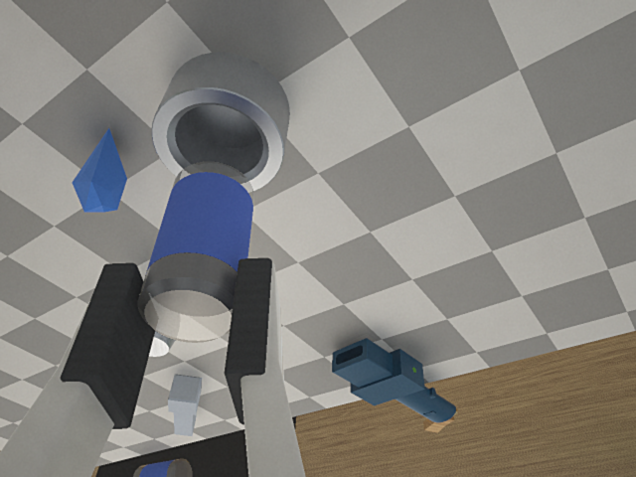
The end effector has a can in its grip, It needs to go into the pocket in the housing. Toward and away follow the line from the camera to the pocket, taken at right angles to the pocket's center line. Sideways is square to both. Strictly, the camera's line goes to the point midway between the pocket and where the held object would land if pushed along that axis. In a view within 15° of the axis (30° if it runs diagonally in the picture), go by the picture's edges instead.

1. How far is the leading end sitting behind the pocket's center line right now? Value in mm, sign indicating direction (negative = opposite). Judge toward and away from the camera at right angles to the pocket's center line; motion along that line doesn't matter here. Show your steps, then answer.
Leading end at (214, 190), pocket at (218, 147)
Gap along the axis ≈ 11.5 mm
Pushed straight in, it lands at (221, 166)
Its miss has a component of 16.9 px away from the viewer
Scale that way ≈ 2.45 px/mm
Offset = 16.9 / 2.45 = 6.9 mm
Answer: 6.9

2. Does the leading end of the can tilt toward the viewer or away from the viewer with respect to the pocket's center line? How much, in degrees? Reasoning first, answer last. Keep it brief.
Leading end at (214, 190)
30 mm back along its center line: (200, 262)
If it were straight, that would be at (193, 267)
The difference has a component of 5.8 px toward the viewer
At about 2.35 px/mm, that's 5.8 / 2.35 = 2.5 mm
Its rear end leans asin(2.5 / 30) = 5° that way, so its leading end points away from the viewer
Answer: 5 degrees away

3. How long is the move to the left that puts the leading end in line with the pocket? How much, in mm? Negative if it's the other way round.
2.7

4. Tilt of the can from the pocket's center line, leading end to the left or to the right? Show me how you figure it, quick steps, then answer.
Leading end at (214, 190)
30 mm back along its center line: (200, 262)
If it were straight, that would be at (193, 267)
The difference has a component of 5.2 px to the right
At about 3.93 px/mm, that's 5.2 / 3.93 = 1.3 mm
Its rear end leans asin(1.3 / 30) = 2° that way, so its leading end points to the left
Answer: left
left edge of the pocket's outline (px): (173, 133)
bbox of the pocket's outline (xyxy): [173, 108, 262, 181]
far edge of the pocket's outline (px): (209, 178)
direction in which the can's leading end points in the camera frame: [-0.02, -0.69, 0.72]
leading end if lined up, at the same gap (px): (210, 171)
